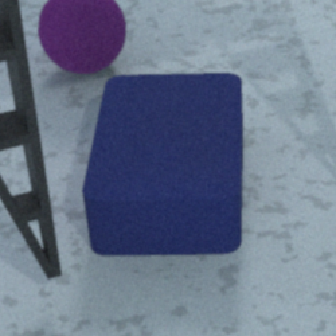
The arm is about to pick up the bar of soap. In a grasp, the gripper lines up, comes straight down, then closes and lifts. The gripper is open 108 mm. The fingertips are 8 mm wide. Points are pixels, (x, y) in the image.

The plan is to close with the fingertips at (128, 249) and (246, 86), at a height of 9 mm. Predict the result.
It's held firmly, and lifts cleanly.
